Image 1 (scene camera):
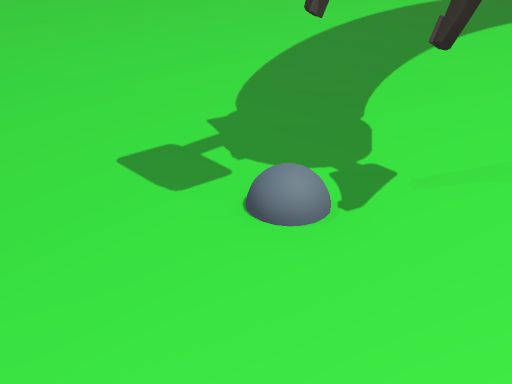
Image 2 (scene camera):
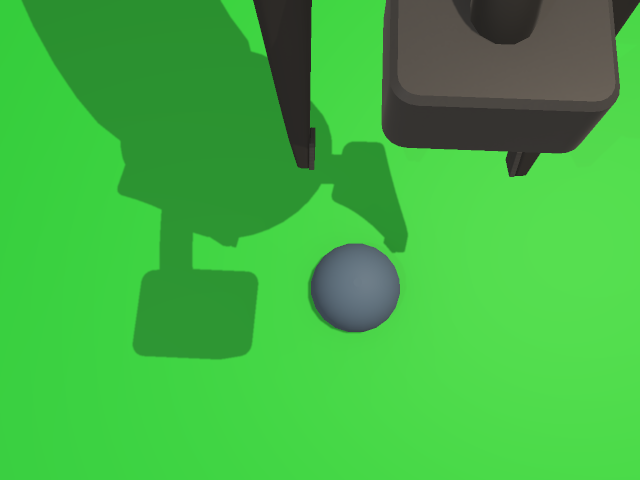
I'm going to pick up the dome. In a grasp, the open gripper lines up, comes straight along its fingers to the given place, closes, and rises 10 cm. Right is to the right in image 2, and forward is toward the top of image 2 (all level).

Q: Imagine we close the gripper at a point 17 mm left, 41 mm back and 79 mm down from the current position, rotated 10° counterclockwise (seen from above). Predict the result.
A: It slips out of the fingers as they lift.
